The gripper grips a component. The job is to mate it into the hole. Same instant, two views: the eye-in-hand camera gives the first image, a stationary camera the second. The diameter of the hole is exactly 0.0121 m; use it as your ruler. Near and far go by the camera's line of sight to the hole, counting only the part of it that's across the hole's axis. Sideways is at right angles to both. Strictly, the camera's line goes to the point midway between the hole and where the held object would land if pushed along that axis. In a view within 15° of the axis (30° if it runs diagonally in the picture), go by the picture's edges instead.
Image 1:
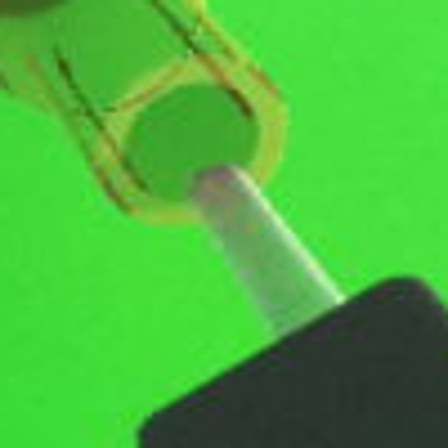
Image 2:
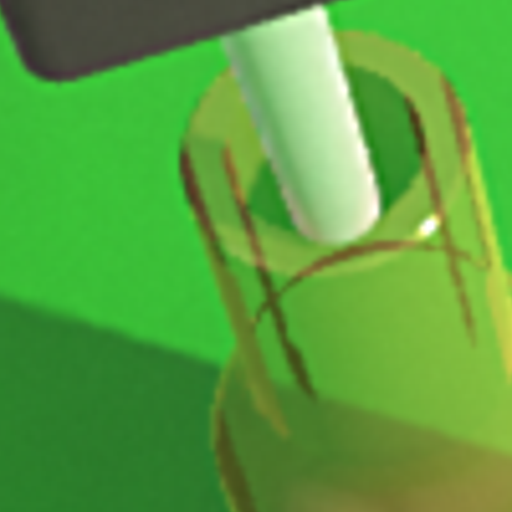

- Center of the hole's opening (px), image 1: (191, 143)
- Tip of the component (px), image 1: (218, 188)
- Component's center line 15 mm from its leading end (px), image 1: (277, 274)
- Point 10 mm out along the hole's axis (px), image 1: (232, 197)
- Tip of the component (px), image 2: (335, 206)
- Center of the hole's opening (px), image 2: (323, 148)
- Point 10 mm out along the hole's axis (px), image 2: (295, 52)
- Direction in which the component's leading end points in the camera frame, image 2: [0.04, 0.40, 0.91]
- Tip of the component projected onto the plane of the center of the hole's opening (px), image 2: (338, 216)
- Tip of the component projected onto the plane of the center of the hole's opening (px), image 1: (214, 183)
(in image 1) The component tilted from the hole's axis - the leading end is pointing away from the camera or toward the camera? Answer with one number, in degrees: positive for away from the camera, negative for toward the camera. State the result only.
1.6
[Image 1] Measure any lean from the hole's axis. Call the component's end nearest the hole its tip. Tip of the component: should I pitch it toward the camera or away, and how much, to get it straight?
Toward, 1.6°
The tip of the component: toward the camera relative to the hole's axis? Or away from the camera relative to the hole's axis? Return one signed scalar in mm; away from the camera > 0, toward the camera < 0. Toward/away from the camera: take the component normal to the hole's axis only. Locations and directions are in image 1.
4.9
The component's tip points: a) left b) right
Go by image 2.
b
